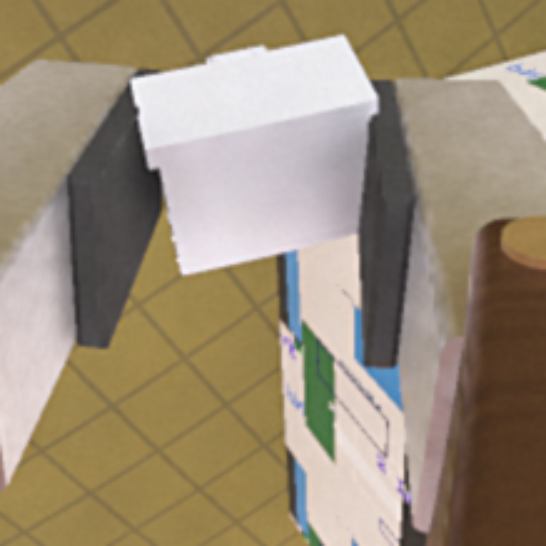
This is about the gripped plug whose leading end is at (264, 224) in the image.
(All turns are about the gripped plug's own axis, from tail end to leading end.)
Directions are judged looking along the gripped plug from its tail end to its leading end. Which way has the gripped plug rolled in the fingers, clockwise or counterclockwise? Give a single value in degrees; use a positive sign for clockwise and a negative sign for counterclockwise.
-18.4
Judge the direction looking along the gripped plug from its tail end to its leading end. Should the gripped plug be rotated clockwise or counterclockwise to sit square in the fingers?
Clockwise
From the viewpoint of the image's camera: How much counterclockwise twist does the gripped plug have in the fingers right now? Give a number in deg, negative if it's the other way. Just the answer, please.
18.4
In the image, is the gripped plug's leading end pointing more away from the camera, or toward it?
Away
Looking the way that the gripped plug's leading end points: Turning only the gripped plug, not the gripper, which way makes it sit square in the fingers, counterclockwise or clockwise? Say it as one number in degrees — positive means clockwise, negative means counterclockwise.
18.4
